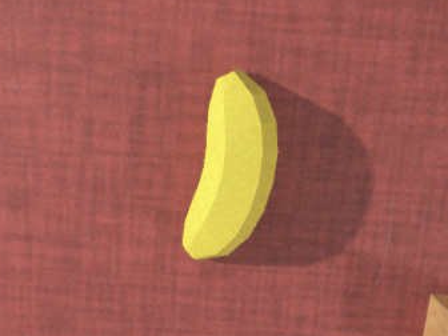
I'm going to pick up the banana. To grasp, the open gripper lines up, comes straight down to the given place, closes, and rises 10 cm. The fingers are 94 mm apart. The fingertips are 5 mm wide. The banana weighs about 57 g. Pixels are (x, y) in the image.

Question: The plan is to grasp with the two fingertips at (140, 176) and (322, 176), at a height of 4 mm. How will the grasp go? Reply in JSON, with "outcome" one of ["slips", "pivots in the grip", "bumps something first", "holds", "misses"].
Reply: {"outcome": "holds"}
